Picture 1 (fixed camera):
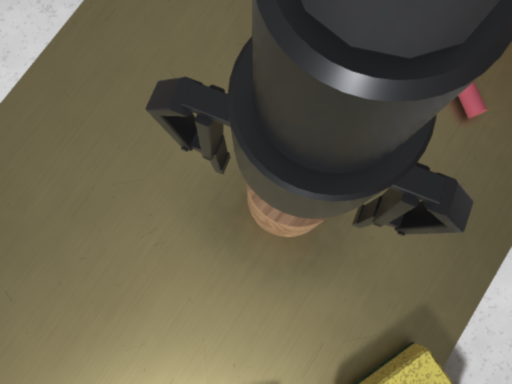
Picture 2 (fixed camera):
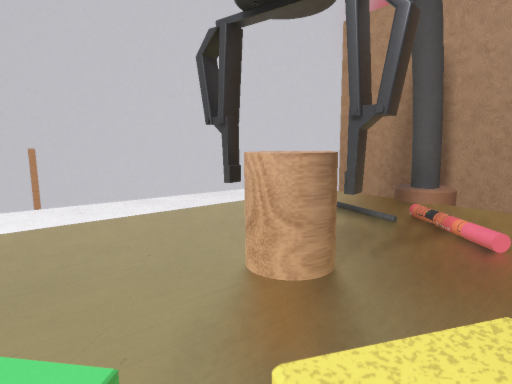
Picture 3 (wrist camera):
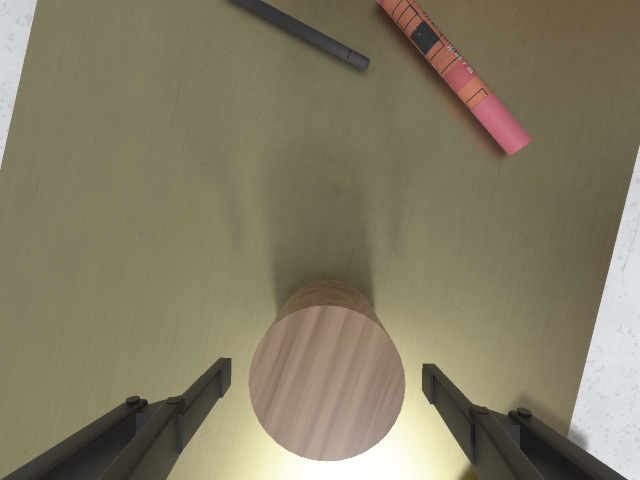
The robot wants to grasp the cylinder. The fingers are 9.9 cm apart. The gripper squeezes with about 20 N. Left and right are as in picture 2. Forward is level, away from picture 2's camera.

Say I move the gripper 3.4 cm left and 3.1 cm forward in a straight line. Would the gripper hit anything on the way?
Yes
